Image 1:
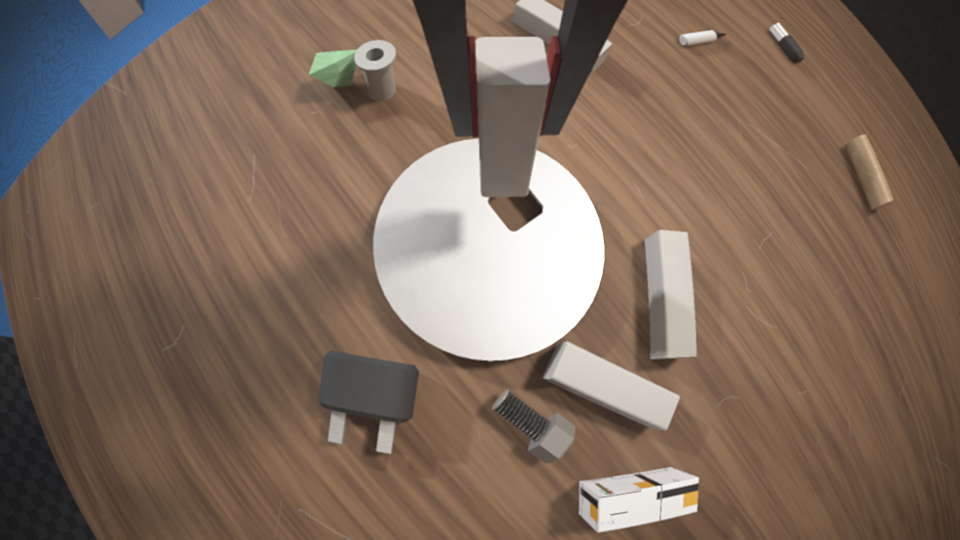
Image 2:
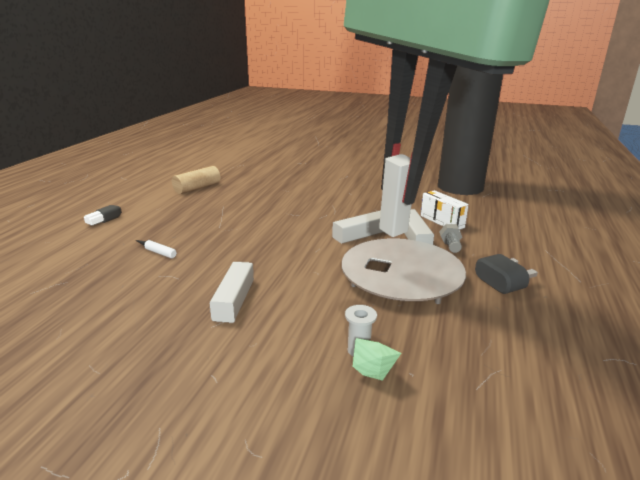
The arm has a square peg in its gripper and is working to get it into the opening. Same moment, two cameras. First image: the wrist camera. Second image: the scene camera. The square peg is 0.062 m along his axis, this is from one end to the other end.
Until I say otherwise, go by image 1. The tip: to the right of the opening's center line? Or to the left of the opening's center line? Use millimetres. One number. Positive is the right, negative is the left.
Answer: -9.3

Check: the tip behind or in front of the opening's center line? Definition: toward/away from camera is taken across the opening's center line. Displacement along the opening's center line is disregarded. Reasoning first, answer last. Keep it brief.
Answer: Image 1: tip at (503, 175), opening at (516, 204)
Image 2: tip at (393, 229), opening at (378, 264)
Let g be the gap along the axis, d the offset away from image 1's camera, and s the offset to the right in image 1
s ≈ -9.3 mm
In image 1 it looks 8.4 mm out along the axis: 0.41 g + 0.91 d + 0.05 s = 8.4
In image 2 it looks 30.8 mm out along the axis: 0.88 g - 0.18 d + 0.45 s = 30.8
Solving: g = 38.2 mm, d = -7.5 mm
So: In front

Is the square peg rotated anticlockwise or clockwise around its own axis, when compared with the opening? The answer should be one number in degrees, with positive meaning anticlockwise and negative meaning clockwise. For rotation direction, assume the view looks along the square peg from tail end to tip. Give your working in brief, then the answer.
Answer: Across its tip, its midline runs from (479, 176) to (526, 175)
Matched to the opening, that would run from (484, 188) to (521, 163)
So it's rolled about 35° clockwise
So: -35

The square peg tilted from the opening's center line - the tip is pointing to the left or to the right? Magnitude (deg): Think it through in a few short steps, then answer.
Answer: Tip at (503, 175)
50 mm back along its center line: (509, 89)
If it were straight, that would be at (526, 97)
The difference has a component of 18.4 px to the left
At about 3.59 px/mm, that's 18.4 / 3.59 = 5.1 mm
Its tail end leans asin(5.1 / 50) = 6° that way, so its tip points to the right
So: Right, 6°

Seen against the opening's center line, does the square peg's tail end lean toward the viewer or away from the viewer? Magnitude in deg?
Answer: Away, 1°
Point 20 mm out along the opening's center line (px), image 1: (523, 187)
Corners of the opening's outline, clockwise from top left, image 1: (485, 199), (519, 177), (546, 210), (512, 233)
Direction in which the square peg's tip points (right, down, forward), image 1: [0.02, 0.29, 0.96]
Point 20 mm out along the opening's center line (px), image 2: (379, 244)
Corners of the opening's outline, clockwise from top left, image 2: (370, 257), (392, 261), (386, 272), (363, 268)
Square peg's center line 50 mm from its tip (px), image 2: (399, 174)
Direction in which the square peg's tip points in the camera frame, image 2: [-0.01, 0.85, 0.53]
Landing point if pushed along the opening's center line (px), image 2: (390, 269)
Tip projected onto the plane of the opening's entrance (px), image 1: (492, 212)
